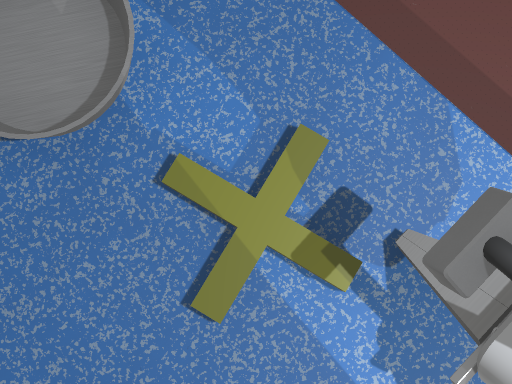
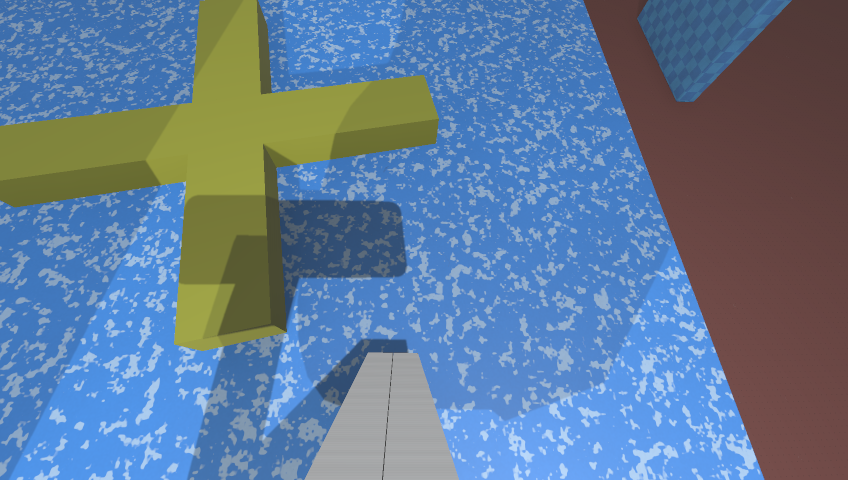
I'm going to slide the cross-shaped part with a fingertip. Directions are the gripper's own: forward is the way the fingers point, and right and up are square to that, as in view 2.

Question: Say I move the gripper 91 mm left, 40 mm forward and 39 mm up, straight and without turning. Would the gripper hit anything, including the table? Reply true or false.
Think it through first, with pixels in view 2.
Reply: Path of the gripper's tip: [393, 362] to [114, 174]
Height above the table: 7 mm to 14 mm
After 30 mm, a finger hits the cross-shaped part at [270, 323].
Answer: true

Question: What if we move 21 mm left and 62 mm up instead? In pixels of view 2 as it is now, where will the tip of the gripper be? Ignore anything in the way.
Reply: [282, 128]
